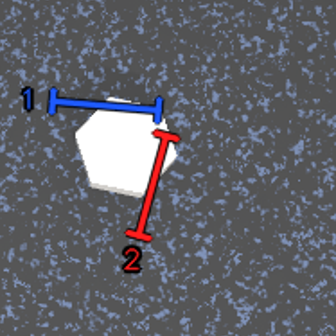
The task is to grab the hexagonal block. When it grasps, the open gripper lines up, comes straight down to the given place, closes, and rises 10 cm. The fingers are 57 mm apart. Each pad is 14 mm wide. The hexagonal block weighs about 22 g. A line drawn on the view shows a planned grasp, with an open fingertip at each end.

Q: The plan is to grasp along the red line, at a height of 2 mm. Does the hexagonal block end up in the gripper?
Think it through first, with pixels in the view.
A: Open fingertips: [138, 235] and [166, 135]
Way in: a finger hits the hexagonal block at [167, 130].
Answer: No.
